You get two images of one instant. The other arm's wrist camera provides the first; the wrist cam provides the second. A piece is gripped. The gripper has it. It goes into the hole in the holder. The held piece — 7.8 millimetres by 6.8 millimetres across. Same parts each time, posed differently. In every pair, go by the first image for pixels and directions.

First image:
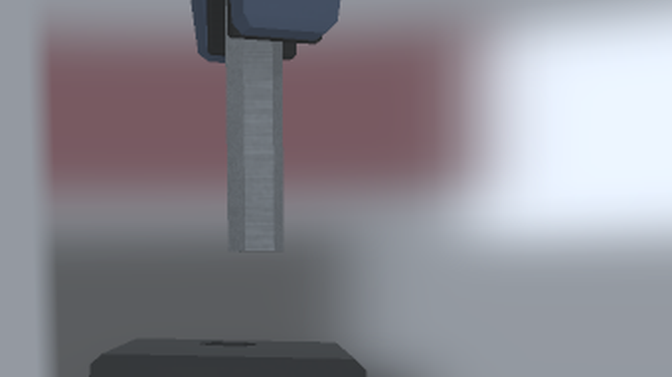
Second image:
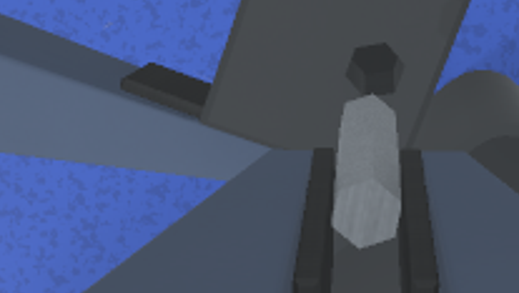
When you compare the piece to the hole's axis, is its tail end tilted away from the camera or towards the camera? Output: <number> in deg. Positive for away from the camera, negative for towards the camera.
-0.4
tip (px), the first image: (256, 251)
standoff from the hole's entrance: 12.9 mm

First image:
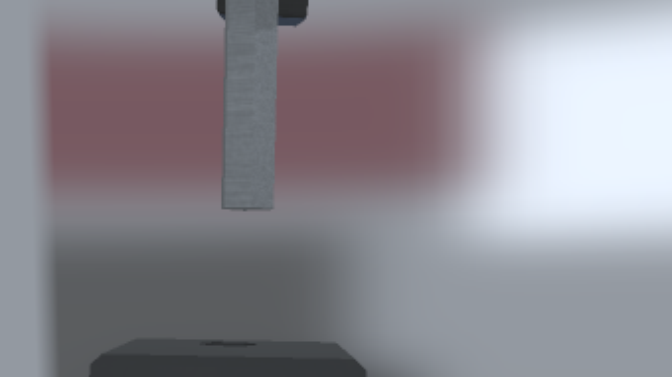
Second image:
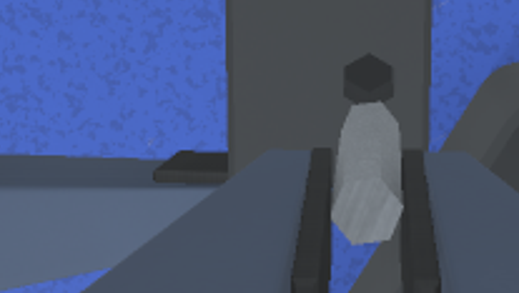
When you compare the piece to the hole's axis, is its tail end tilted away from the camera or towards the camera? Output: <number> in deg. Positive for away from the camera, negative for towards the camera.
-0.5
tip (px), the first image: (247, 208)
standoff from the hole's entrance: 18.7 mm

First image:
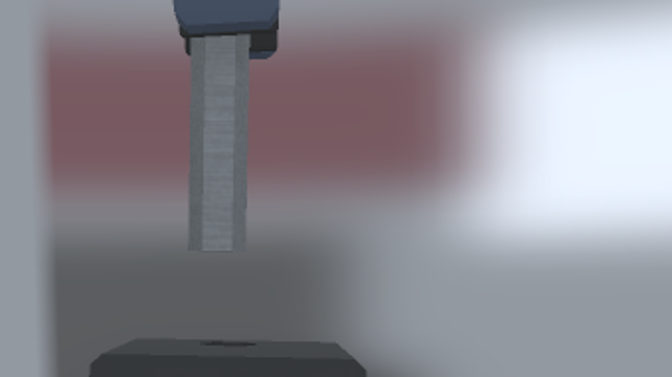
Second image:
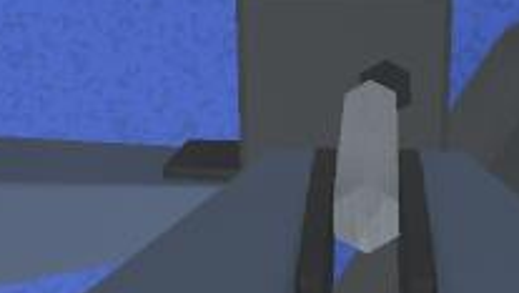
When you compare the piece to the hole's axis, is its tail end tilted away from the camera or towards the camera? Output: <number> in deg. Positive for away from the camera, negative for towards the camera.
-0.9
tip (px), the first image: (216, 251)
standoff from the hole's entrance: 12.7 mm

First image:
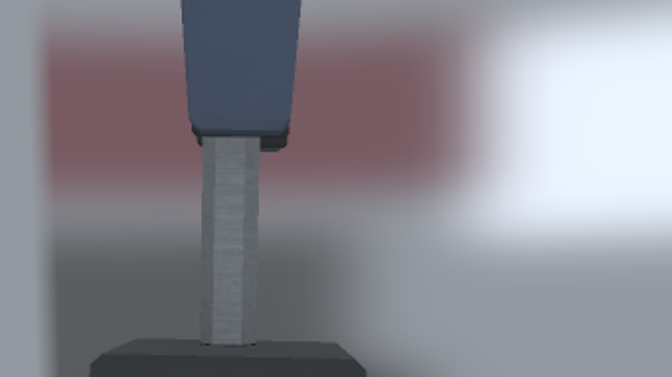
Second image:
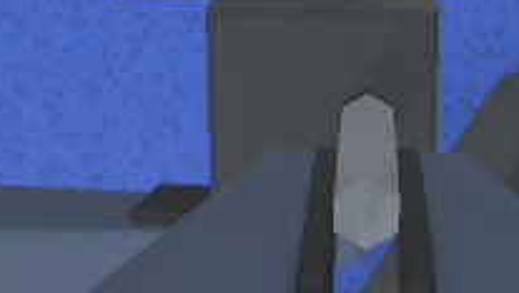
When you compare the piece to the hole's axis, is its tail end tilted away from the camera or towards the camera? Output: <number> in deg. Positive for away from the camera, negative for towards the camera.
0.0
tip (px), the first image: (227, 342)
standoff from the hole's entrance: 0.1 mm

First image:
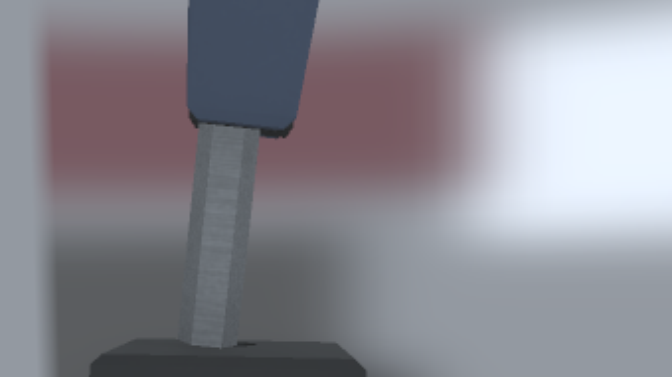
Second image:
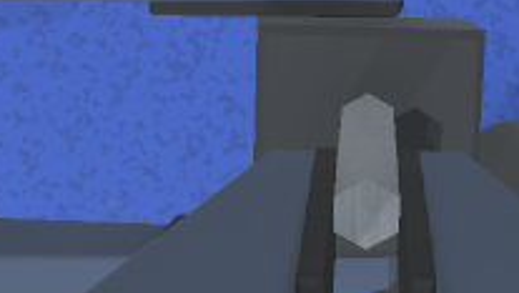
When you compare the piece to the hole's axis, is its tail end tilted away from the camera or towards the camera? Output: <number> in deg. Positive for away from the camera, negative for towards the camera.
-5.4
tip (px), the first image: (207, 342)
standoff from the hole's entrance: 0.6 mm
